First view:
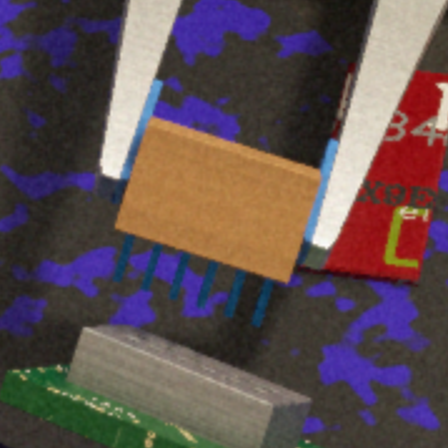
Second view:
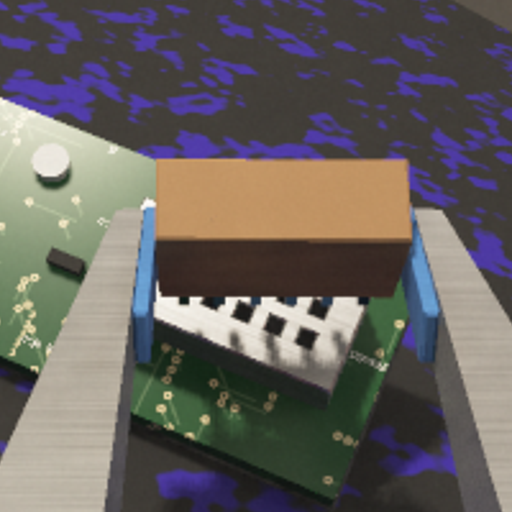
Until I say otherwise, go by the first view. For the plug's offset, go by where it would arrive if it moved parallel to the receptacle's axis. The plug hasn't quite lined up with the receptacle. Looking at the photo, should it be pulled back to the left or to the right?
It should be pulled back to the right.
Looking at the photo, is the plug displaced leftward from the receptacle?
Yes
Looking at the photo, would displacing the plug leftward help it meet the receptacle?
No
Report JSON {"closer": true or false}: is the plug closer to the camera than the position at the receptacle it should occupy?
{"closer": false}
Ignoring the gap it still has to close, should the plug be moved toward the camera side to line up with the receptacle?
Yes
